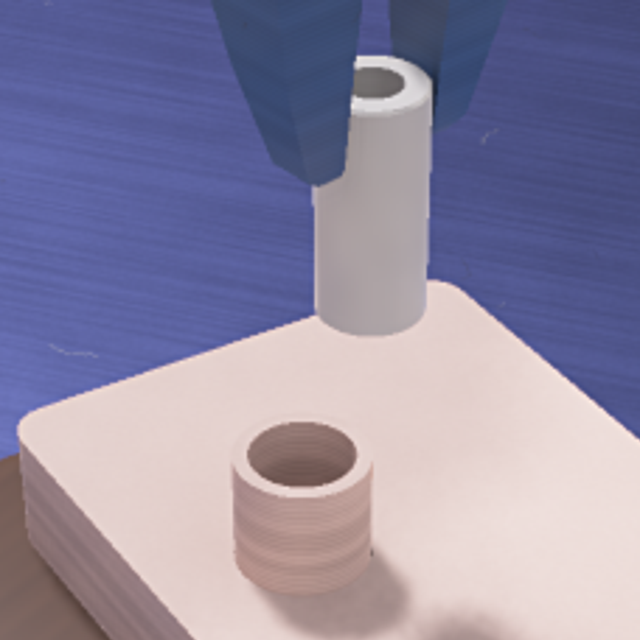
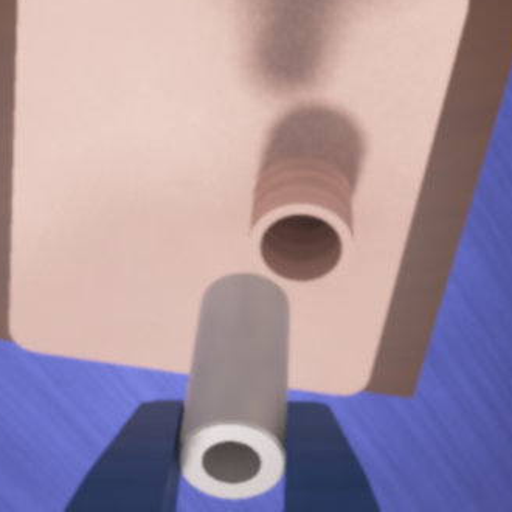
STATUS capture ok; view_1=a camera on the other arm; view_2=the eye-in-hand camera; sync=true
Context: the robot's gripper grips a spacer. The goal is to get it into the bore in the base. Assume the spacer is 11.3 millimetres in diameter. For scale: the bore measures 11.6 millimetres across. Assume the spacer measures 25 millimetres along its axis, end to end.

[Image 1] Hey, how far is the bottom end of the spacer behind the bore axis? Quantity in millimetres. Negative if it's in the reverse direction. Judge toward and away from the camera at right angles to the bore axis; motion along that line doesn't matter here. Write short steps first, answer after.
Image 1: tip at [370, 305], bore at [302, 454]
Image 2: tip at [245, 309], bore at [301, 248]
Let g be the gap along the axis, d the offset away from image 1's camera, and s the offset to the right in image 1
s ≈ 6.9 mm
In image 1 it looks 15.1 mm out along the axis: 0.8 g + 0.6 d - 0.01 s = 15.1
In image 2 it looks -6.7 mm across the axis (right is positive): -0.64 d - 0.77 s = -6.7
Solving: g = 17.3 mm, d = 2.2 mm
=> 2.2
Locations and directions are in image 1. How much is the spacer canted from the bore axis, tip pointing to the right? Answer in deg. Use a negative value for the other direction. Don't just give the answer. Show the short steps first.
Tip at [370, 305]
20 mm back along its center line: [372, 130]
If it were straight, that would be at [373, 129]
The difference has a component of 1.5 px to the left
At about 10.49 px/mm, that's 1.5 / 10.49 = 0.1 mm
Its back end leans asin(0.1 / 20) = 0° that way
=> 0
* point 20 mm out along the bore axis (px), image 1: [301, 293]
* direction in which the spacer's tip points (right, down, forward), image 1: [-0.01, 0.73, 0.68]
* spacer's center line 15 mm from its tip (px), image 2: [237, 394]
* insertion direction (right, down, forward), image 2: [0.03, -0.50, 0.87]
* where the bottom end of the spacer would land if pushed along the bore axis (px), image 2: [253, 230]
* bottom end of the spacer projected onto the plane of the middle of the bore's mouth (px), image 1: [367, 442]
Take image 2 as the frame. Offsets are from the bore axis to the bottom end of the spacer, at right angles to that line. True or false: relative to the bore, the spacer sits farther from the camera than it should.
False
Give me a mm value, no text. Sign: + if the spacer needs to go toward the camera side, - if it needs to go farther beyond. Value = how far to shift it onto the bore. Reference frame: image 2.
-2.4
